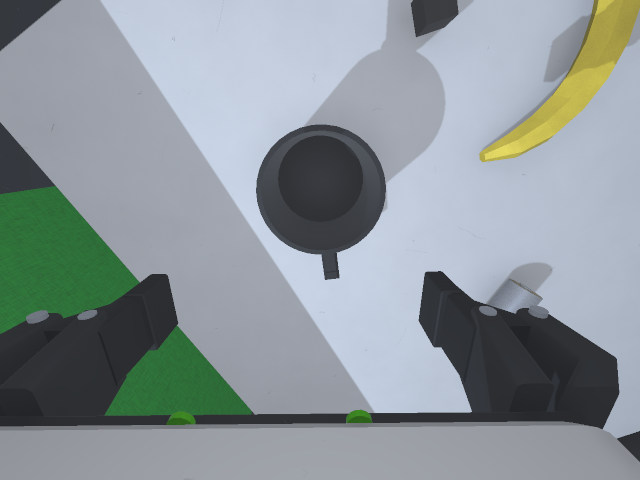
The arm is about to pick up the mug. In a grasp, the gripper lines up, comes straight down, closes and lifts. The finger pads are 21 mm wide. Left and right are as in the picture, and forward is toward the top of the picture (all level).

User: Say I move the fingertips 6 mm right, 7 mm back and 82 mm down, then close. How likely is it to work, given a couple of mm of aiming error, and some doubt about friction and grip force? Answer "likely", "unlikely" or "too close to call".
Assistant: unlikely

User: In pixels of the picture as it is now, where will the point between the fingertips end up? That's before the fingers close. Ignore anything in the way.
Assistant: (315, 245)

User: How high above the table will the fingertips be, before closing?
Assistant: 79 mm
